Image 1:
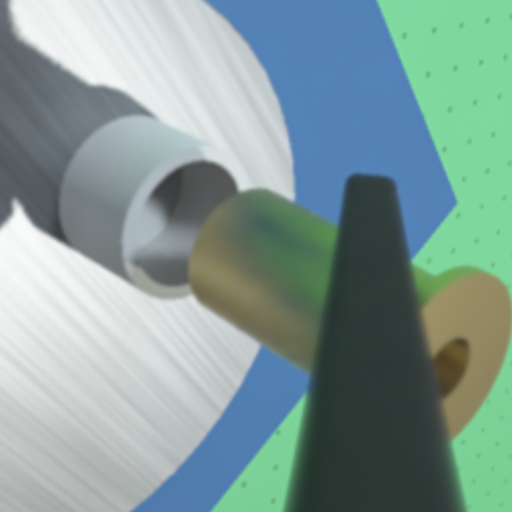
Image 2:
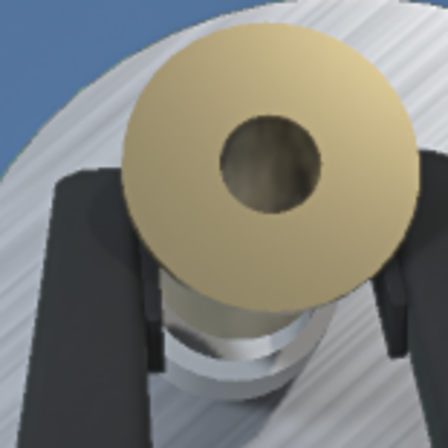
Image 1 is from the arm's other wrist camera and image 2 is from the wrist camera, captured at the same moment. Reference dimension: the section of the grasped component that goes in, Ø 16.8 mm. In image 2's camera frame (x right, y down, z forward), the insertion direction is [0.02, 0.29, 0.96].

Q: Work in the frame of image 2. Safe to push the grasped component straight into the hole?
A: Yes. It's lined up and straight, so push it straight in.
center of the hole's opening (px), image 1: (190, 224)
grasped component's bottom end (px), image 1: (243, 251)
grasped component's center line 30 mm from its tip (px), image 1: (423, 356)
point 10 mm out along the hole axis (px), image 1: (242, 251)
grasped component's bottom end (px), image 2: (237, 250)
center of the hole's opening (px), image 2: (233, 273)
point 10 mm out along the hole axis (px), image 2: (238, 250)
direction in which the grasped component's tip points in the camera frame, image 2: [-0.01, 0.27, 0.96]
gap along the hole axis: 10.1 mm
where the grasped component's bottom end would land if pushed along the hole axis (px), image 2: (232, 273)
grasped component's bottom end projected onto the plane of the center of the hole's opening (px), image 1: (190, 223)
